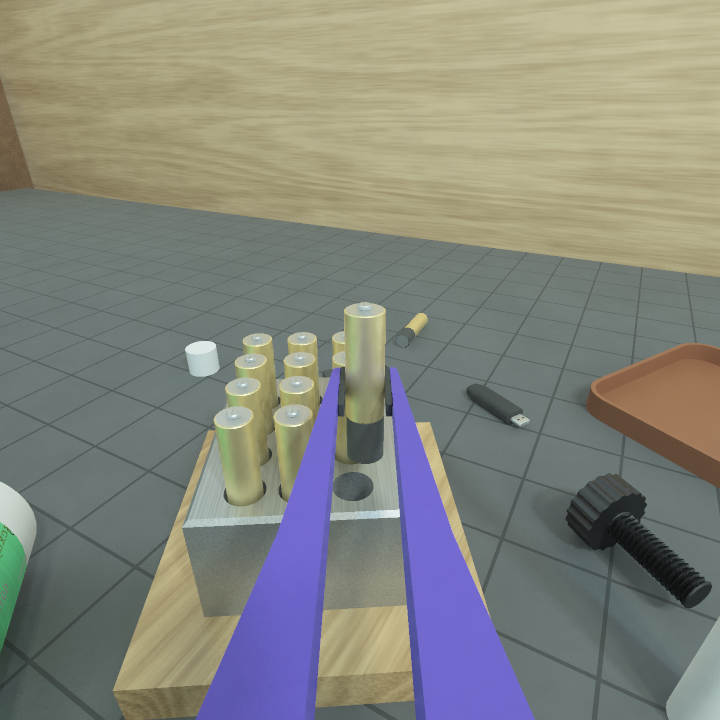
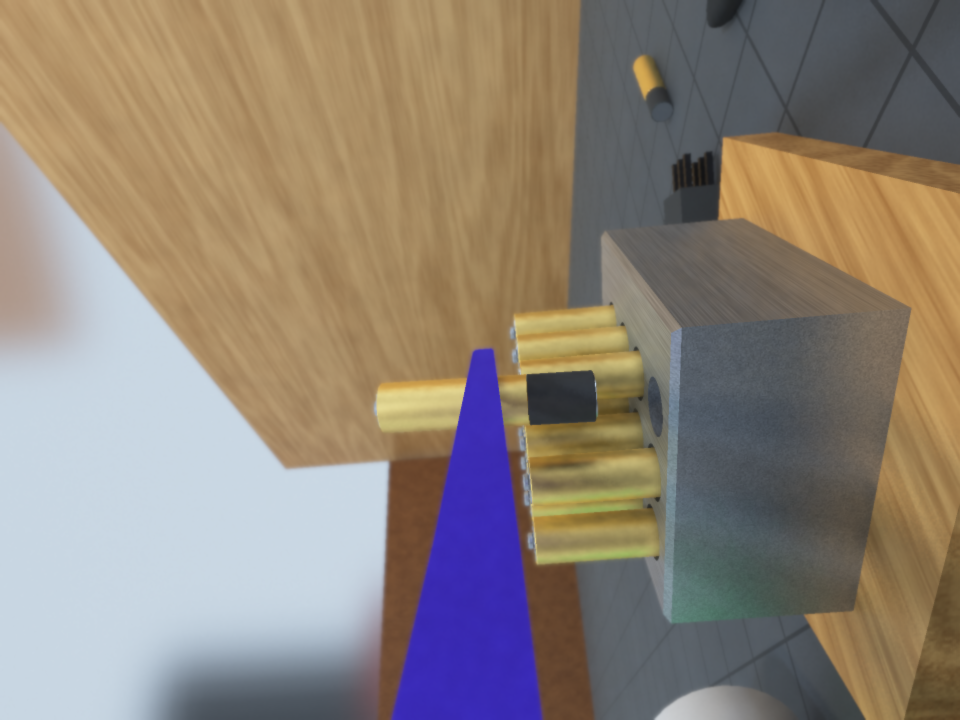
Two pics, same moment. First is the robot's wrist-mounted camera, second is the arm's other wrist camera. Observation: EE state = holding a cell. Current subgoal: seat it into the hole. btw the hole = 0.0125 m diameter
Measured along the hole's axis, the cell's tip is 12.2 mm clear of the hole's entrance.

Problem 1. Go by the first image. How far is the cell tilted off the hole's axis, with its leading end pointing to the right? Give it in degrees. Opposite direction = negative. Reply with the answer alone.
0

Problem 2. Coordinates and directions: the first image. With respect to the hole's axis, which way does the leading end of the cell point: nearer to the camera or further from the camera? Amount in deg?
Nearer, 3°

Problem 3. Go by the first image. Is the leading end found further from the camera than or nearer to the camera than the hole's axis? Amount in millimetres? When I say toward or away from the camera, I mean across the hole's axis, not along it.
0.0 mm

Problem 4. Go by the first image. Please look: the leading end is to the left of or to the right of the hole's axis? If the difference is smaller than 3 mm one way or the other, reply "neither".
Right
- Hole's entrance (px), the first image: x=352, y=486
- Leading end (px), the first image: x=365, y=453
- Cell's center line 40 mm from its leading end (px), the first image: x=364, y=324
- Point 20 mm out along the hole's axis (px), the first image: x=352, y=432
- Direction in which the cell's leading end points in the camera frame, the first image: [0.00, 0.91, 0.43]
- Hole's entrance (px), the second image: x=655, y=406
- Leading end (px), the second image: x=594, y=395
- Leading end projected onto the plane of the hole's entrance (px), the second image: x=655, y=390
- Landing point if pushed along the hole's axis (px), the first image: x=365, y=485

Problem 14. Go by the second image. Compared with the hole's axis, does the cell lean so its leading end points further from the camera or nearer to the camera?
Nearer

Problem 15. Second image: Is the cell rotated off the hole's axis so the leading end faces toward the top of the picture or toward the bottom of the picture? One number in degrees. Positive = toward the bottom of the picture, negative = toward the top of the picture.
1
